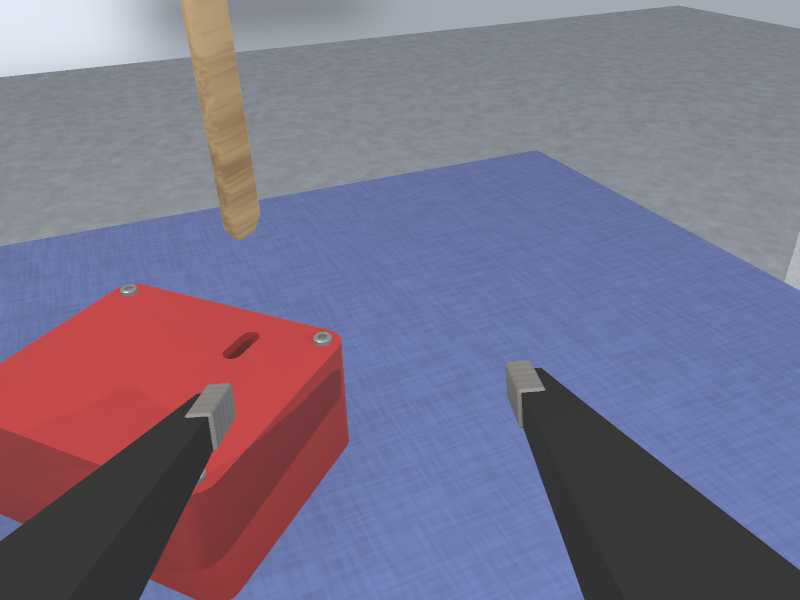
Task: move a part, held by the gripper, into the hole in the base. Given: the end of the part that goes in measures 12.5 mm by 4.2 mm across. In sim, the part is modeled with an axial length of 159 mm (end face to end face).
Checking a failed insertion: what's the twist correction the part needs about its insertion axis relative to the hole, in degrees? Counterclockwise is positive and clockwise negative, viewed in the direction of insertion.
4°
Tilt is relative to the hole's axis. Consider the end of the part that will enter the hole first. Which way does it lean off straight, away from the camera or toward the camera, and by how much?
Away from the camera, 2°
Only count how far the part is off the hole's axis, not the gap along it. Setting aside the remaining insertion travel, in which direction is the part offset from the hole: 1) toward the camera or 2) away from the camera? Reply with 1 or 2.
2
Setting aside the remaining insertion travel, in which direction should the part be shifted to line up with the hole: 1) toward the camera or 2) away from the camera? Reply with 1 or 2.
1
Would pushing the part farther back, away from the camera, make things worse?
Yes
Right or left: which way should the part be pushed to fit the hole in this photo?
It should be pushed to the left.
